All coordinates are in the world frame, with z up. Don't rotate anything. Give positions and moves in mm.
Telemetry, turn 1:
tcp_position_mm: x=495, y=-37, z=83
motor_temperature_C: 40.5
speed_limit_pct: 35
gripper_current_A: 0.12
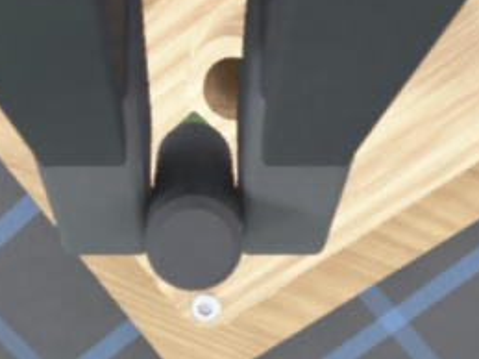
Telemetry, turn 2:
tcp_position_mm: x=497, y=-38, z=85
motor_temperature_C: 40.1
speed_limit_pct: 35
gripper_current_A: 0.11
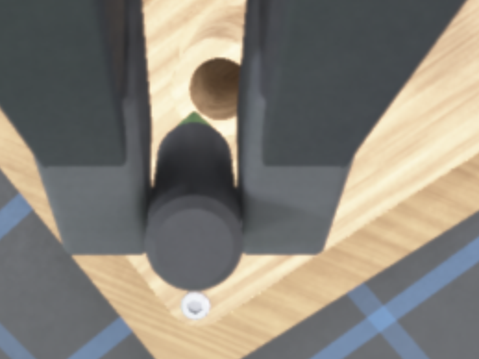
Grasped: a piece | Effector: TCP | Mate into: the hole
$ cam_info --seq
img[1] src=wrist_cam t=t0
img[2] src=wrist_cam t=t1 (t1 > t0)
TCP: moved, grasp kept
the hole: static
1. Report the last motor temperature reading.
40.1 C
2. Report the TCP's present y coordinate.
-38
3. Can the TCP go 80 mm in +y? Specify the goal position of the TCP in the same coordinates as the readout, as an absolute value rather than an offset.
x=497, y=42, z=85
